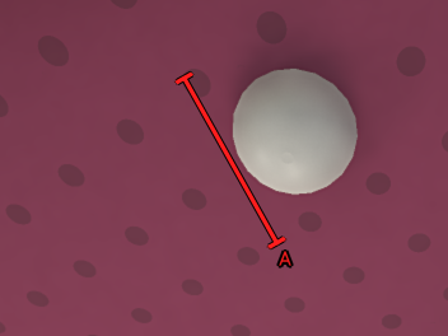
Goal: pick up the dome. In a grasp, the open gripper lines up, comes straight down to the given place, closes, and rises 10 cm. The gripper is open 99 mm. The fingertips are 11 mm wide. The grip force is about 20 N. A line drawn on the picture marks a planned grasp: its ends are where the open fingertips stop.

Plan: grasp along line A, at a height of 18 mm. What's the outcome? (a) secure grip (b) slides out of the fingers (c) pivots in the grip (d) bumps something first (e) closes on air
e
